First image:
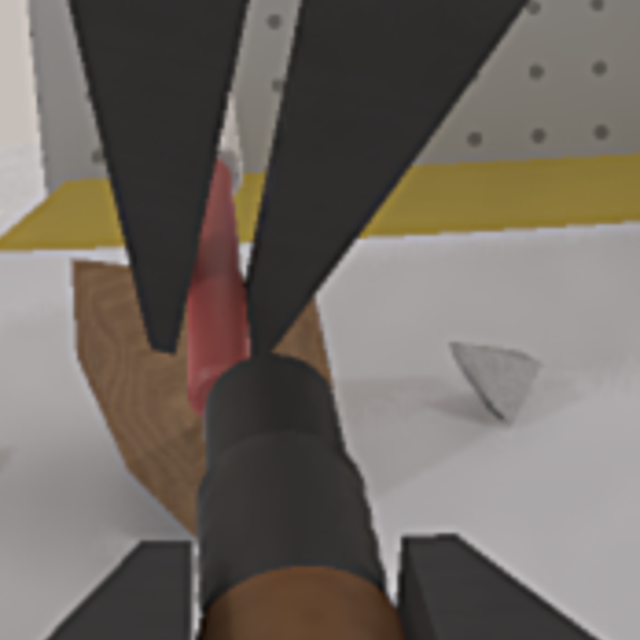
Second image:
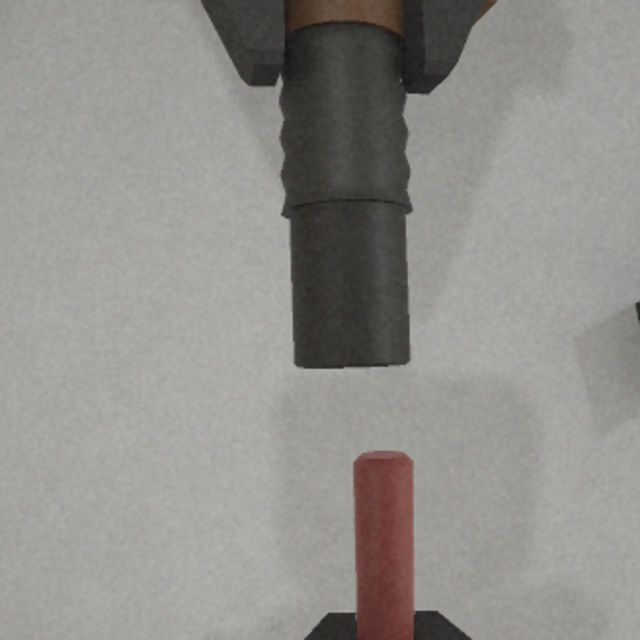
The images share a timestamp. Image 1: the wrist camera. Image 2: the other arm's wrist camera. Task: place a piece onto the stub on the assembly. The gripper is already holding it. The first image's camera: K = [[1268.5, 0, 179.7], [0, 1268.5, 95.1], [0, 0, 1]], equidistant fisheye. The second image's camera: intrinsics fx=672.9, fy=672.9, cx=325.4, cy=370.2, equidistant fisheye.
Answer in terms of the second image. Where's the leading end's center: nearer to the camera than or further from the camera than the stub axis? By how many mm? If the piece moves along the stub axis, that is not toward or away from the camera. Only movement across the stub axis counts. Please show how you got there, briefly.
The second image: leading end at (352, 365), stub at (382, 454)
The first image: leading end at (270, 410), stub at (221, 397)
Let g be the gap along the axis, d the offset away from the second image's camera, and s the offset to the right in the second image
s ≈ -2.4 mm
In the second image it looks 7.4 mm out along the axis: 0.98 g + 0.18 d = 7.4
In the first image it looks 1.1 mm out along the axis: 0.47 g + 0.84 d - 0.27 s = 1.1
Solving: g = 8.3 mm, d = -4.1 mm
Answer: Nearer, 4.1 mm
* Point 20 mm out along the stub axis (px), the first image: (228, 538)
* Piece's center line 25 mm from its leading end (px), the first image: (296, 621)
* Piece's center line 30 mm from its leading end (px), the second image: (339, 25)
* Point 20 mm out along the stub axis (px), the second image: (375, 229)
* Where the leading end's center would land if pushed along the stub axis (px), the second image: (355, 463)
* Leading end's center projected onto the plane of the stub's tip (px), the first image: (263, 360)
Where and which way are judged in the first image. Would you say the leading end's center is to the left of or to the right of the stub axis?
Right
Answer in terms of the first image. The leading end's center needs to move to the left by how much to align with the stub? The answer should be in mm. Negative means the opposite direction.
3.6
